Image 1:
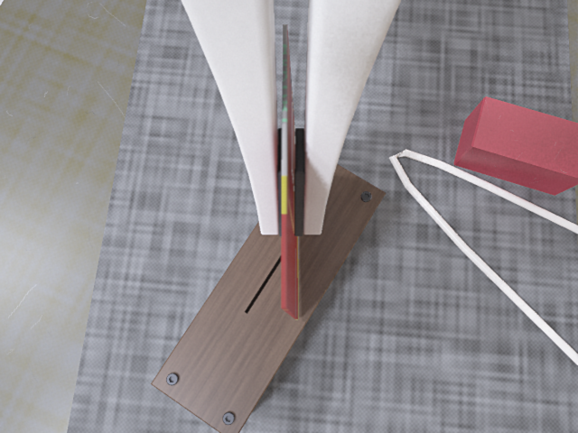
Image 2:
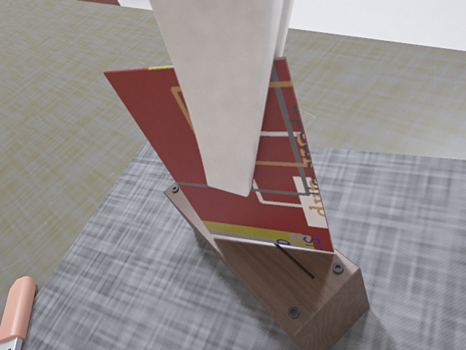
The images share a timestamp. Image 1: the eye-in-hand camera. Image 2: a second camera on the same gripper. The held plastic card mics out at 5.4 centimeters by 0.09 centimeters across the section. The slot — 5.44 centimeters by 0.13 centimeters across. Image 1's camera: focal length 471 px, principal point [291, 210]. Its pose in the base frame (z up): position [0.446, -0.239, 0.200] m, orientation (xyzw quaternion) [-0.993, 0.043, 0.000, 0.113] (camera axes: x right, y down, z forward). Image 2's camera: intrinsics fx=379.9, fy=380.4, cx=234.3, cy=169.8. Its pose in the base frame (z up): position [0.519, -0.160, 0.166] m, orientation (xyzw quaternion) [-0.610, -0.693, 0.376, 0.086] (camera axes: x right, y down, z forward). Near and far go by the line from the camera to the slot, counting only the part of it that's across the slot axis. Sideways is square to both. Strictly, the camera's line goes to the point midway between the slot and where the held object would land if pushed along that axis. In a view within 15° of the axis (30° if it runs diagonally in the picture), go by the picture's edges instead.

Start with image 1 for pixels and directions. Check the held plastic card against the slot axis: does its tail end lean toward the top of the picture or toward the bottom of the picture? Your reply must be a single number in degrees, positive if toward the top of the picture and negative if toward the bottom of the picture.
+1

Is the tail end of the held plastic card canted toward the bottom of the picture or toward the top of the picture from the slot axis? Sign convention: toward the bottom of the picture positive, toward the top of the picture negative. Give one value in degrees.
-1

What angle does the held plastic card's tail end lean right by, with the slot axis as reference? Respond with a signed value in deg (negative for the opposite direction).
-2

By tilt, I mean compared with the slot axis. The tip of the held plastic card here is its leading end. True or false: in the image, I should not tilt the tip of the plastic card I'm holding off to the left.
False

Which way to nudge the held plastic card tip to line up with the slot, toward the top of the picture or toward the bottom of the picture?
down

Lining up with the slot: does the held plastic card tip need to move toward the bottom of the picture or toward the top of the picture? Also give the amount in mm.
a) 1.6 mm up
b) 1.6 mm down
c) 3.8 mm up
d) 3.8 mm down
b

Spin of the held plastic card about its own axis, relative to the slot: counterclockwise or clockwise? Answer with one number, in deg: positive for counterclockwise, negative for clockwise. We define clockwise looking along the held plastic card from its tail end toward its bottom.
+32

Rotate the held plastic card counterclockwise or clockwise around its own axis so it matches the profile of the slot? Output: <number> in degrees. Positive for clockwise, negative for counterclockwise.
+32
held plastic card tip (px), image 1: [297, 242]
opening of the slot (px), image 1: [287, 247]
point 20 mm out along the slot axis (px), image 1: [286, 238]
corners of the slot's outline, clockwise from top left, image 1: [324, 187], [327, 189], [248, 311], [245, 309]
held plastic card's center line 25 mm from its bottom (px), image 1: [295, 227]
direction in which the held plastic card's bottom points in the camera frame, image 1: [0.04, 0.25, 0.97]
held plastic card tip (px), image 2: [267, 241]
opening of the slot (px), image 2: [267, 236]
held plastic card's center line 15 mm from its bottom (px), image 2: [258, 221]
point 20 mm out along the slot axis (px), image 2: [252, 210]
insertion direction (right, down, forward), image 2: [0.34, 0.62, 0.70]
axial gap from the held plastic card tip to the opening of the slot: 1.8 mm
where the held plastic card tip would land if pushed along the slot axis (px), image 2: [268, 243]
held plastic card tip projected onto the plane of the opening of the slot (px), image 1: [297, 243]

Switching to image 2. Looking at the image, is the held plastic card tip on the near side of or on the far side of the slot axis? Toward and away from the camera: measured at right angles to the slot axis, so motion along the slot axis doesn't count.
near side

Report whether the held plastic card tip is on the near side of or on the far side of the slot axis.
near side
